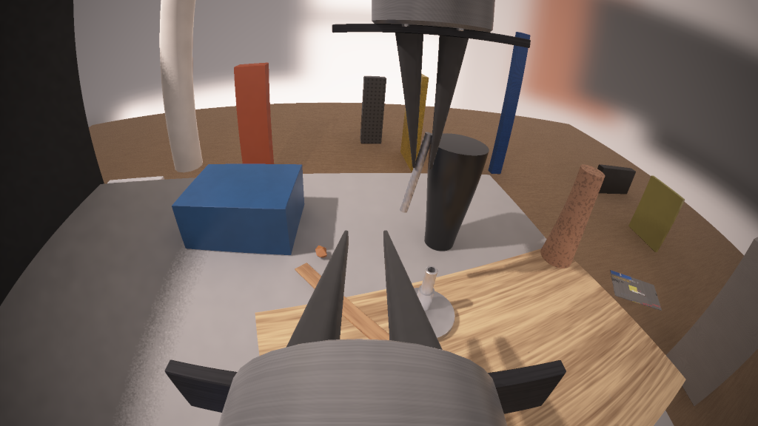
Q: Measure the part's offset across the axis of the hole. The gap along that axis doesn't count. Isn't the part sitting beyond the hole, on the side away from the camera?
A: Yes
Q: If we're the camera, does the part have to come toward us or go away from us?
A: toward us
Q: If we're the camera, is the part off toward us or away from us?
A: away from us
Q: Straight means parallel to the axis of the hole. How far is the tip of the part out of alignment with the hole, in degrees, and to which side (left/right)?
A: 10 degrees, left
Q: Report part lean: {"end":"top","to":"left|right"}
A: {"end":"top","to":"right"}
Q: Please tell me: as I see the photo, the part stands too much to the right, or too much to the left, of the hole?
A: Too much to the left
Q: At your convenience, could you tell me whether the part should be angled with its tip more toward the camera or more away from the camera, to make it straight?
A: Away
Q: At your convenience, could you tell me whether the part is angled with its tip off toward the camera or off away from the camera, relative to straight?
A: Toward
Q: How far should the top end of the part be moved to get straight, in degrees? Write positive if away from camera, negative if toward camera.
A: -4°
